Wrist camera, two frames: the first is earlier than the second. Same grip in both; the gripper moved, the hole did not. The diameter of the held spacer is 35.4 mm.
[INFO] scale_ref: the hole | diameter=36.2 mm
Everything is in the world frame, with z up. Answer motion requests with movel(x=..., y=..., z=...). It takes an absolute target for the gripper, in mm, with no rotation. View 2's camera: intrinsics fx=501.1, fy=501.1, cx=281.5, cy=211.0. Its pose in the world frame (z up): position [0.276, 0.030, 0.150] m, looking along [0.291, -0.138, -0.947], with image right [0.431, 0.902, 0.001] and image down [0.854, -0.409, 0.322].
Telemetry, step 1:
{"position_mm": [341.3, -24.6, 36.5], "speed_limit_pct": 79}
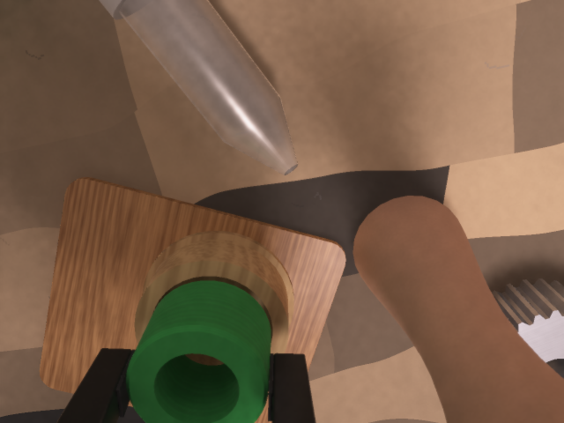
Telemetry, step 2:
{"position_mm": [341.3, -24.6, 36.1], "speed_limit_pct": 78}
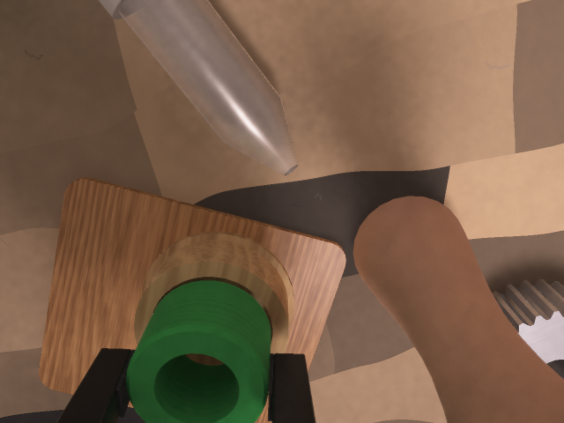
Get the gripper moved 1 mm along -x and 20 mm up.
movel(x=340.3, y=-24.6, z=56.1)
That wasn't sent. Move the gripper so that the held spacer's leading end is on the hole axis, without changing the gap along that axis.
movel(x=341.6, y=-24.8, z=36.1)
